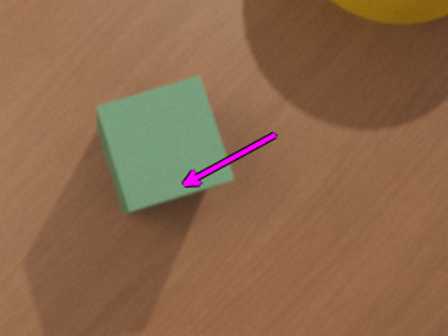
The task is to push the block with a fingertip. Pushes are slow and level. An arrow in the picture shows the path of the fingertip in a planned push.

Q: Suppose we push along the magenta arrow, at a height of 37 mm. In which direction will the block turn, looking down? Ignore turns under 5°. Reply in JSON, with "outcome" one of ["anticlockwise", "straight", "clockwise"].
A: {"outcome": "clockwise"}
